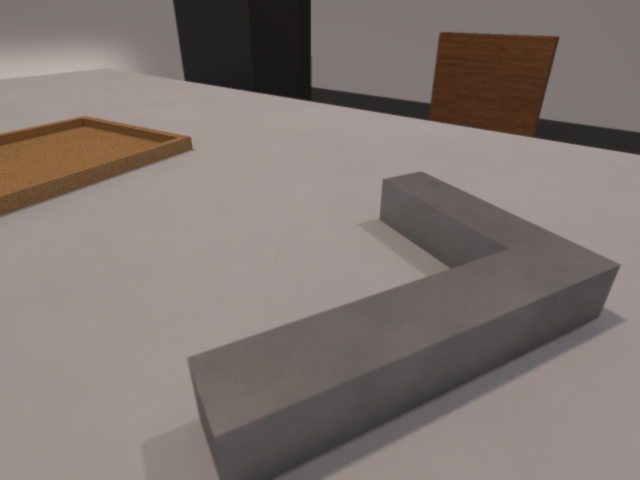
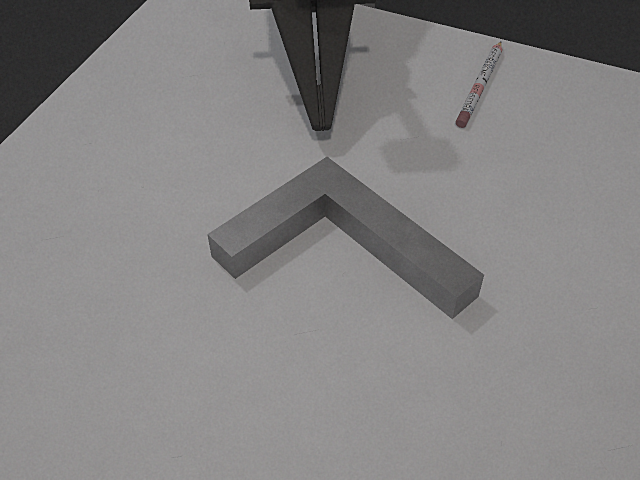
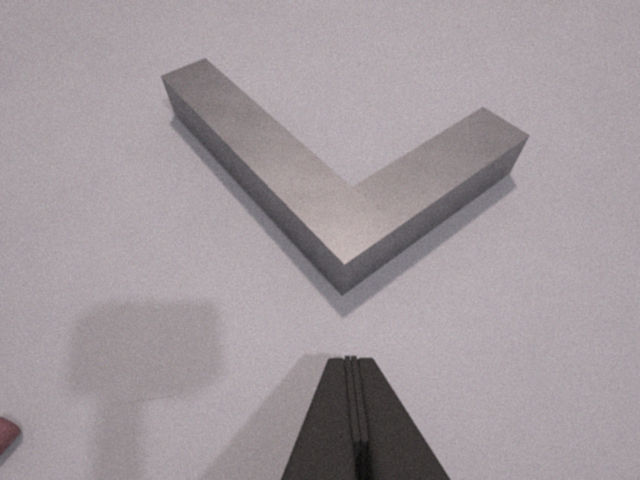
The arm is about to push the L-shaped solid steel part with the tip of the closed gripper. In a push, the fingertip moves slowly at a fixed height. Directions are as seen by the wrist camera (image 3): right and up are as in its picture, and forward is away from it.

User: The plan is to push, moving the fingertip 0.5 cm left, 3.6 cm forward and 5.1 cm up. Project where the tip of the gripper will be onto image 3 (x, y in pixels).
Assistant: (331, 221)

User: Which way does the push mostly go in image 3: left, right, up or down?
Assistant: up

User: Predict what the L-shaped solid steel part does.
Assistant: It slides along with almost no turn.

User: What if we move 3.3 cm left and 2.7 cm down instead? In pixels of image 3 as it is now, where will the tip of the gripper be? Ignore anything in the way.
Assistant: (249, 459)

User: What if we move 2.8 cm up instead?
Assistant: (350, 288)

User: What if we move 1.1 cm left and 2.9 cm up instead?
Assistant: (317, 286)

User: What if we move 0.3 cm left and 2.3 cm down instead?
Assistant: (341, 445)

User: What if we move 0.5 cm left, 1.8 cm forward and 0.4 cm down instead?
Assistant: (332, 370)
